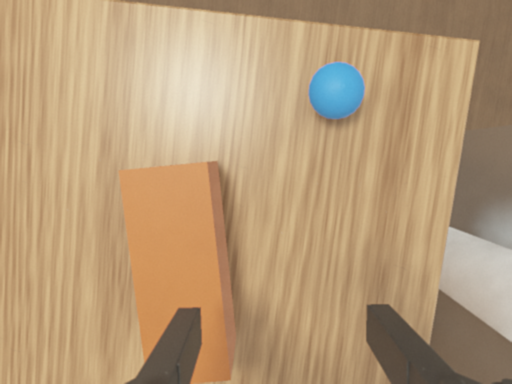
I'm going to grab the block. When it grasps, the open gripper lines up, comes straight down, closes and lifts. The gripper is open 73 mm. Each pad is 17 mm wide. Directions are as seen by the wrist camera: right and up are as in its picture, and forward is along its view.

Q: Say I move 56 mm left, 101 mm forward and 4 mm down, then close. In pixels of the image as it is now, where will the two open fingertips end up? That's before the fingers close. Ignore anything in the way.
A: (145, 278) and (246, 277)

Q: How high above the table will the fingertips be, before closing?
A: 14 mm

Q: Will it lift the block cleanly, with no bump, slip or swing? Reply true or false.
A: true

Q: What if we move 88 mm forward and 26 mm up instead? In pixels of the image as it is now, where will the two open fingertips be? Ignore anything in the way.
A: (221, 240) and (326, 238)

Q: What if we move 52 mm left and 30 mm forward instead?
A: (111, 304) and (250, 302)

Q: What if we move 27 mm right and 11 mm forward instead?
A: (262, 316) and (416, 314)

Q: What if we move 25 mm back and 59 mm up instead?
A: (191, 193) and (387, 189)
